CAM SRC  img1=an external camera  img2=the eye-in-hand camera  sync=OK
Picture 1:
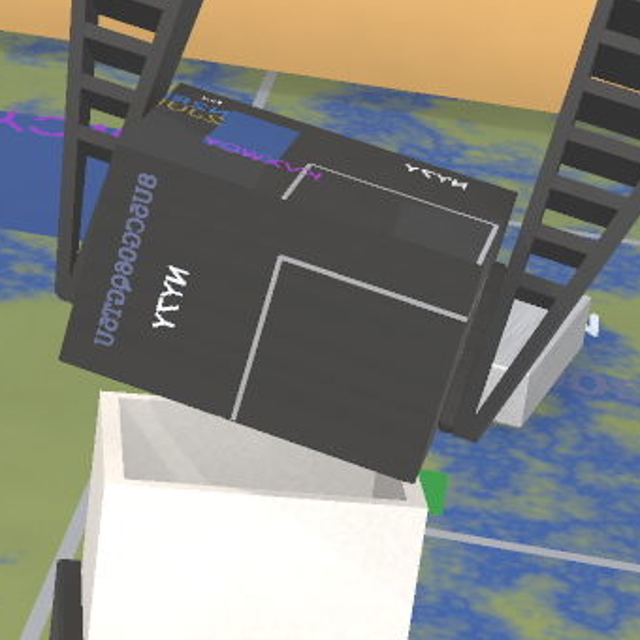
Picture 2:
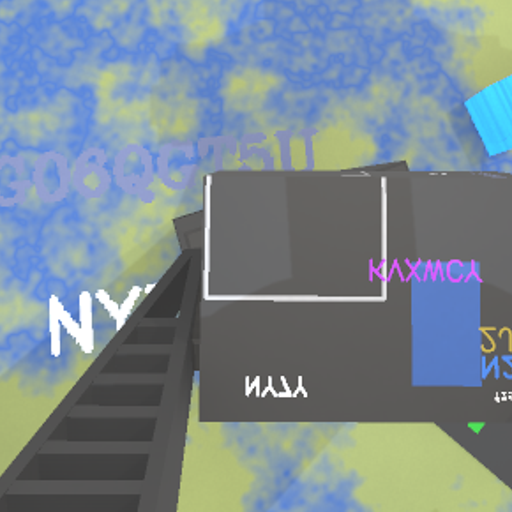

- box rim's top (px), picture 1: (258, 447)
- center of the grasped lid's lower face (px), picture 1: (261, 379)
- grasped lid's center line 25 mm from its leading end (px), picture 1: (323, 169)
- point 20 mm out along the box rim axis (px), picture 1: (280, 282)
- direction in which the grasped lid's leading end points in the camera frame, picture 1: [-0.24, 0.91, 0.33]
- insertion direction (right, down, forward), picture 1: [-0.09, 0.93, 0.35]
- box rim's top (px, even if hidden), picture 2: (346, 289)
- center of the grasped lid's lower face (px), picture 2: (359, 270)
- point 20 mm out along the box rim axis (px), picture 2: (374, 302)
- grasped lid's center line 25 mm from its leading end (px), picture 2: (371, 297)
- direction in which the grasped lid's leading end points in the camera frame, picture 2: [-0.01, 0.15, 0.99]
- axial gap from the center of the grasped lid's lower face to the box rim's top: 9.8 mm
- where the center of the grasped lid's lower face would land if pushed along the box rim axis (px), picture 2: (347, 266)
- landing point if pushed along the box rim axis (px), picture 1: (251, 459)

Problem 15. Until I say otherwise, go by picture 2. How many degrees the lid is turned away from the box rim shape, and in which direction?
18° clockwise

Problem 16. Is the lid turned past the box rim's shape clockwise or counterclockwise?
clockwise

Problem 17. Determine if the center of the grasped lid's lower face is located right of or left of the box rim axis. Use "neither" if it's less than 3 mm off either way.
neither

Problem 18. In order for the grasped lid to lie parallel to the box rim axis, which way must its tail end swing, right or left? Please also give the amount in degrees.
right, 8 deg

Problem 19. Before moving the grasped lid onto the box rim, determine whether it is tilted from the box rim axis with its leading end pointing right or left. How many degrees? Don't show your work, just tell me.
right, 8 deg

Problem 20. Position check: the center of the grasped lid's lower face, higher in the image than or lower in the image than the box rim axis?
higher

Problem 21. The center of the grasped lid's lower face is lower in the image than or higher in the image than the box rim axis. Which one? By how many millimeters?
higher, 3.3 mm

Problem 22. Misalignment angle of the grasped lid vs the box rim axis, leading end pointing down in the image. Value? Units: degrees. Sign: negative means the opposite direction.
-3

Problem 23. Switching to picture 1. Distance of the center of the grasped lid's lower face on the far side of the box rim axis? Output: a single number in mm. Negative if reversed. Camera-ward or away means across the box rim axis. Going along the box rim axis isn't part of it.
-3.2

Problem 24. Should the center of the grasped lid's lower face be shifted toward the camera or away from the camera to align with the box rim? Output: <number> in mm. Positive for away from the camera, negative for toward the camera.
3.2

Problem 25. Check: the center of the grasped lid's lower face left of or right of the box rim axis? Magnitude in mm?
left, 0.6 mm

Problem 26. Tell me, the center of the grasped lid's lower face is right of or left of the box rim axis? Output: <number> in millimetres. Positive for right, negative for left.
-0.6
